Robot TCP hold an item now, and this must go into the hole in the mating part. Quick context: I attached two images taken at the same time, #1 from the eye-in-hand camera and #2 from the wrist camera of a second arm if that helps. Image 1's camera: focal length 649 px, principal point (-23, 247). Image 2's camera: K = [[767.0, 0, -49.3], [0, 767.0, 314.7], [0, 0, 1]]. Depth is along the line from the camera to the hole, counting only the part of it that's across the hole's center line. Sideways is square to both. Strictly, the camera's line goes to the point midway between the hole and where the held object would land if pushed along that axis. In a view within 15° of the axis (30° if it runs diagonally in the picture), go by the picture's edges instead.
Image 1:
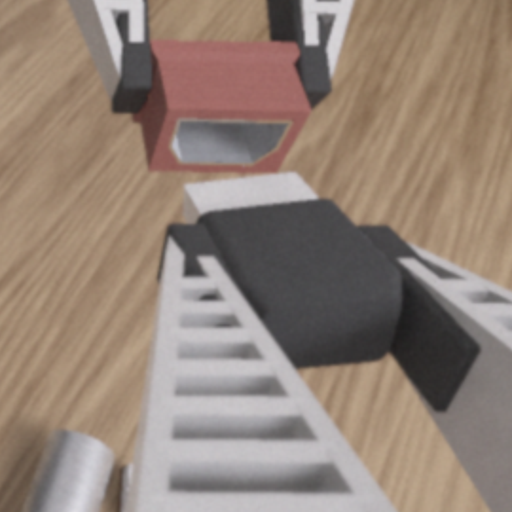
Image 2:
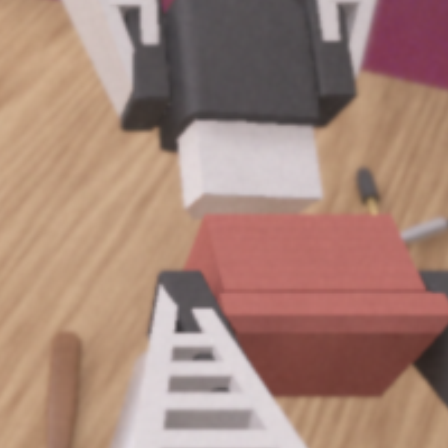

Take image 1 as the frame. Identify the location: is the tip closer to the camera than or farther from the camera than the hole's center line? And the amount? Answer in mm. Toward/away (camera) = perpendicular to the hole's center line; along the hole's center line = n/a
4.1 mm farther
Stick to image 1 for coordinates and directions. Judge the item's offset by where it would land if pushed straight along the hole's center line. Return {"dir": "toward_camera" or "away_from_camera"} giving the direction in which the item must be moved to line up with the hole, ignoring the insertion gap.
{"dir": "toward_camera"}
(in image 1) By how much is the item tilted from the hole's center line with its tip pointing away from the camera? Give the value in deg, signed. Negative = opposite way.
19
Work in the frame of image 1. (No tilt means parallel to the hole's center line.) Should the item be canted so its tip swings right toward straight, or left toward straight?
Right
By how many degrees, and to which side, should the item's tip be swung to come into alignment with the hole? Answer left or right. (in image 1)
11 degrees, right
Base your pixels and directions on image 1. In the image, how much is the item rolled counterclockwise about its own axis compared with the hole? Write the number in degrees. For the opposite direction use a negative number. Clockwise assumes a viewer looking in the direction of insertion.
8
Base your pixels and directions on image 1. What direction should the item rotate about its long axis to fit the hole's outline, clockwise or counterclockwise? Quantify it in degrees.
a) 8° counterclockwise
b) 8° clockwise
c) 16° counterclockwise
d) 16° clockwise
b
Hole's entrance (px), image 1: (225, 143)
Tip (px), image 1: (236, 203)
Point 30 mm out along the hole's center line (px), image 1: (253, 247)
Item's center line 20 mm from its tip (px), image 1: (269, 252)
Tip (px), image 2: (246, 209)
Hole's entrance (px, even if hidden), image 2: (276, 253)
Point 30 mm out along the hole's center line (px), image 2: (240, 140)
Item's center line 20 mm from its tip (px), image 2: (235, 116)
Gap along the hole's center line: 14.8 mm
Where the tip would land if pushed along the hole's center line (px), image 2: (264, 268)
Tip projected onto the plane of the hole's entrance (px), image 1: (223, 155)
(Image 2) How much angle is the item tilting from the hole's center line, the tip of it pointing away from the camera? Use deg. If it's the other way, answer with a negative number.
20
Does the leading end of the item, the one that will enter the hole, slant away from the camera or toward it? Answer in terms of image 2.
away
